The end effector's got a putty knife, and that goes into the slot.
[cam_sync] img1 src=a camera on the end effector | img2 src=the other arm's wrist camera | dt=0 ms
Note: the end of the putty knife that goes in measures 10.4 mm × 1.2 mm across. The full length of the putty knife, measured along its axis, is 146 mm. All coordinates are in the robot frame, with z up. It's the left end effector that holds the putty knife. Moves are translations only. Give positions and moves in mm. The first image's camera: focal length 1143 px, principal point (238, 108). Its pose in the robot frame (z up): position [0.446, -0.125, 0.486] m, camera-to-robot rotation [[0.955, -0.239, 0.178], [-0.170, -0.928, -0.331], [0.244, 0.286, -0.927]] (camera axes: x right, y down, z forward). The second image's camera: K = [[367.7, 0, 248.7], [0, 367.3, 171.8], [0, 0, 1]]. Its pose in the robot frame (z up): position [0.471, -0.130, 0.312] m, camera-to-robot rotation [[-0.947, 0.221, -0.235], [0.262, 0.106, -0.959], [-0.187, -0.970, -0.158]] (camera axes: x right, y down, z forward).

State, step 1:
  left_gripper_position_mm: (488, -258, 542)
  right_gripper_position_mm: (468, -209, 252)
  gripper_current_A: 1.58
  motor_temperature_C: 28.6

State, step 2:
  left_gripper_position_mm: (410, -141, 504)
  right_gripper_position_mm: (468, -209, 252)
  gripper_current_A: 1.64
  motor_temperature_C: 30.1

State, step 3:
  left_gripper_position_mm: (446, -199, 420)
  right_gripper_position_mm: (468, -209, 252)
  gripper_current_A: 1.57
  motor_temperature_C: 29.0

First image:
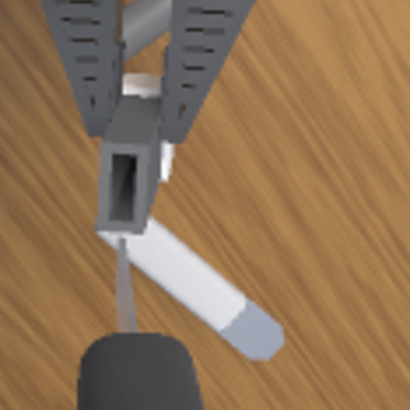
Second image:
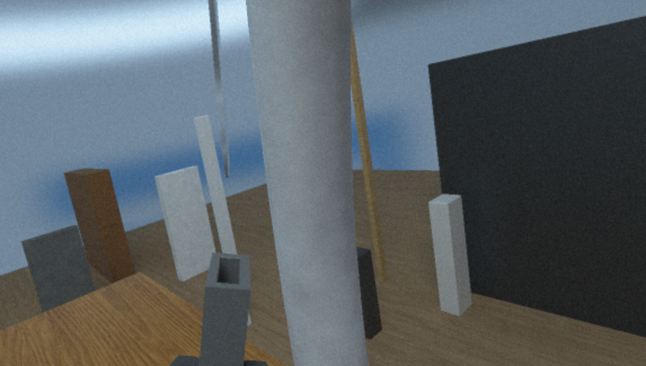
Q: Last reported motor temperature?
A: 29.0 C
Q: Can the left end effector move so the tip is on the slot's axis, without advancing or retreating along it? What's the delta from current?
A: (-1, 5, -1)
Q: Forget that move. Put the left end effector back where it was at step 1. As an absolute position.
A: (488, -258, 542)
